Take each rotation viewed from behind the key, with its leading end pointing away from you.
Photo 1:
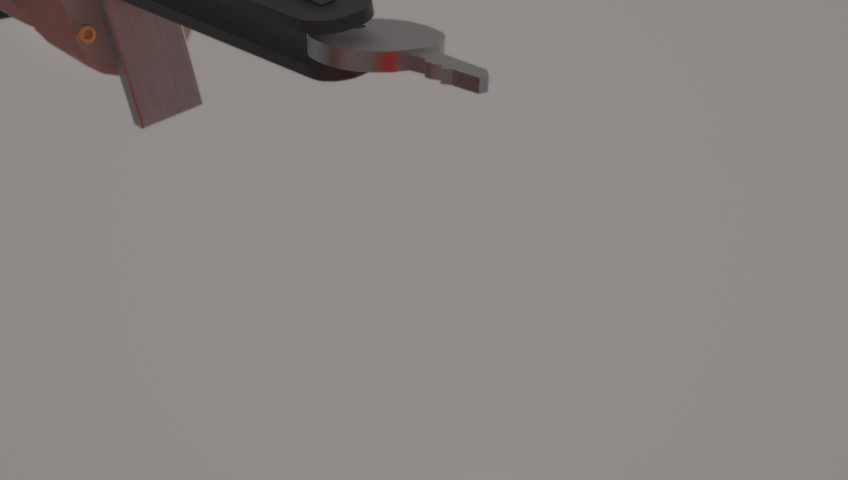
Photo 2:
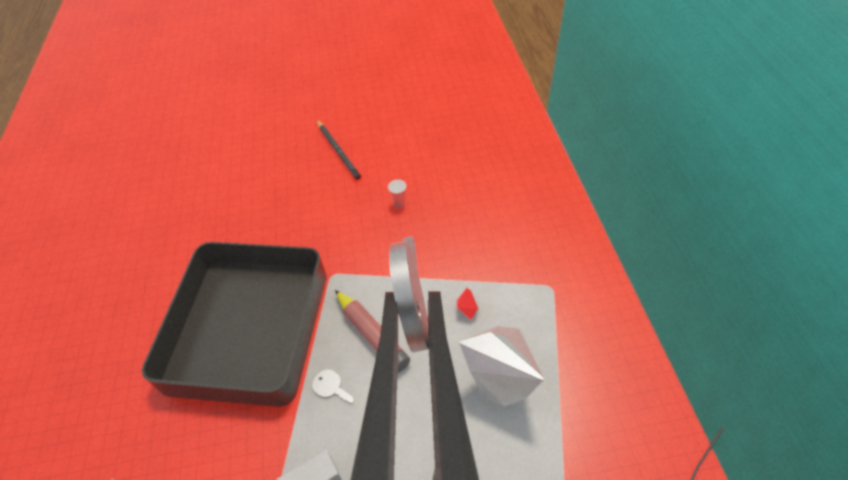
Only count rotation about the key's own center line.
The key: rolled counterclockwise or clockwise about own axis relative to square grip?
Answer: Counterclockwise

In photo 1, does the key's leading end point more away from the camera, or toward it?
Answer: Toward

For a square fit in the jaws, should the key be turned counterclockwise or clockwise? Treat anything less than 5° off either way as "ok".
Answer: Clockwise
